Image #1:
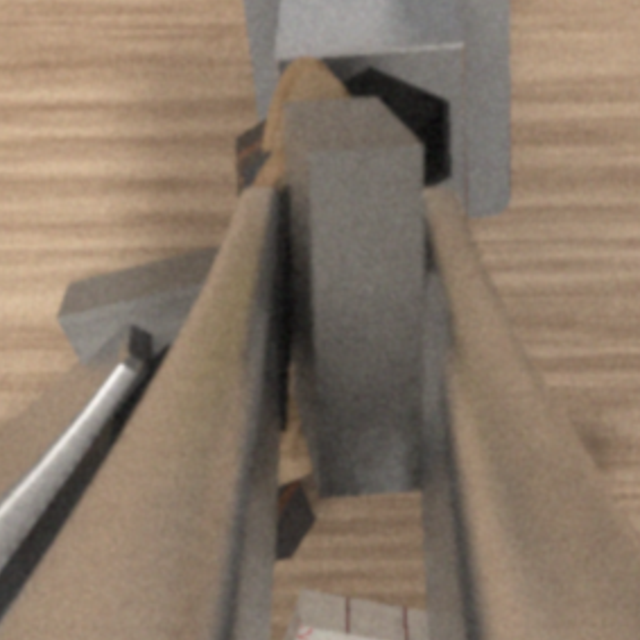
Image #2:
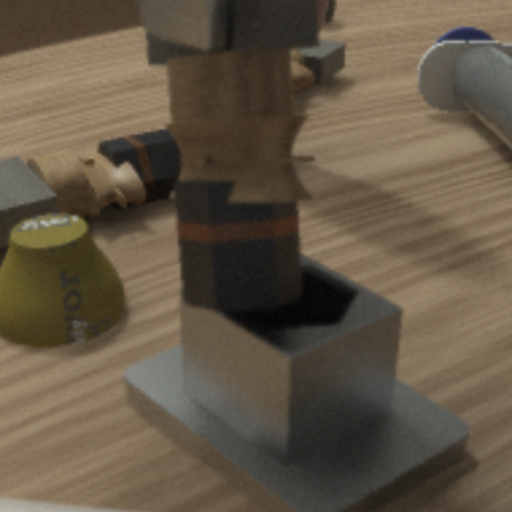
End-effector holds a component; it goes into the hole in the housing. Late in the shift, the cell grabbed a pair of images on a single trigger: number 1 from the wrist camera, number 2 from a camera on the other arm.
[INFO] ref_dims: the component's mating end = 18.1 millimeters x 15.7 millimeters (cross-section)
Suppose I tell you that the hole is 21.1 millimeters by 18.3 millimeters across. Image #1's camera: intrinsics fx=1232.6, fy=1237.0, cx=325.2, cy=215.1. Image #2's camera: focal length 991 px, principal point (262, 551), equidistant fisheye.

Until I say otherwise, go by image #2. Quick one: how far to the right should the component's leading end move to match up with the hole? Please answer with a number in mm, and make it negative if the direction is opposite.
+7.3
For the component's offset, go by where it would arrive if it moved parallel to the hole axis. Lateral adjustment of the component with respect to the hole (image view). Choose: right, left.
Right
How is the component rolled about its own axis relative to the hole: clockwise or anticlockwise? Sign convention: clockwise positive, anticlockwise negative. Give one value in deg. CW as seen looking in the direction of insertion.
+4
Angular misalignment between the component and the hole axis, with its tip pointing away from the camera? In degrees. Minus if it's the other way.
-19
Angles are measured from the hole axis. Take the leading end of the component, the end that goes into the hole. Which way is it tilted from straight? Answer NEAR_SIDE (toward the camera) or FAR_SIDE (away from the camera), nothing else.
NEAR_SIDE
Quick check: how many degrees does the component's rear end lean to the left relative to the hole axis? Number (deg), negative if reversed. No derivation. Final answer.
+4
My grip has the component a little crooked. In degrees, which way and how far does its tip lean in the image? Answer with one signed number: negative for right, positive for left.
-4°
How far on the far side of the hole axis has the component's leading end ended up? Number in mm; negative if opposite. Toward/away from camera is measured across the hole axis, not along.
-7.5
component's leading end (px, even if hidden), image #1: (296, 167)
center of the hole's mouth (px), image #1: (375, 144)
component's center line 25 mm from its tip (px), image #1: (319, 218)
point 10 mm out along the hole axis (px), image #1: (376, 184)
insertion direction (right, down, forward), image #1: [0.02, -0.55, 0.83]
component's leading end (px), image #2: (243, 300)
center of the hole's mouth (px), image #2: (290, 295)
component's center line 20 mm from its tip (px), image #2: (234, 169)
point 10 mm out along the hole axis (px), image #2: (291, 240)
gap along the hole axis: 3.2 mm
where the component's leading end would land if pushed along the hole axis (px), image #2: (243, 319)
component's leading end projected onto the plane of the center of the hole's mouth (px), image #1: (297, 155)
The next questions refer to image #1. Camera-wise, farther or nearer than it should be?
Farther
